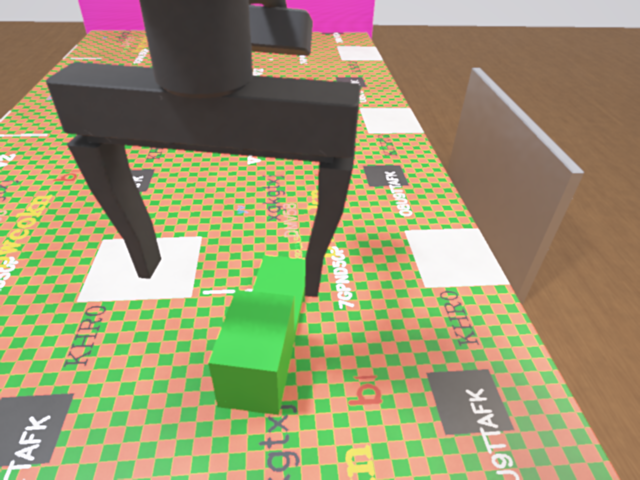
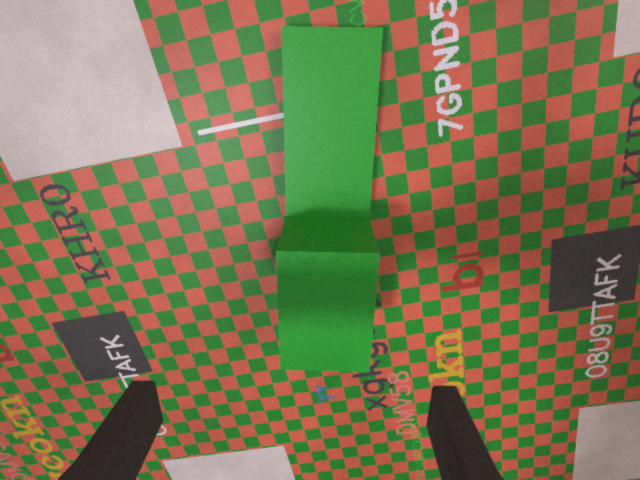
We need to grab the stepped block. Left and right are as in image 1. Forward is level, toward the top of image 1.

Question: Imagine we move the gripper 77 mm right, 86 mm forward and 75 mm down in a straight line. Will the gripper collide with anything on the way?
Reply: No.
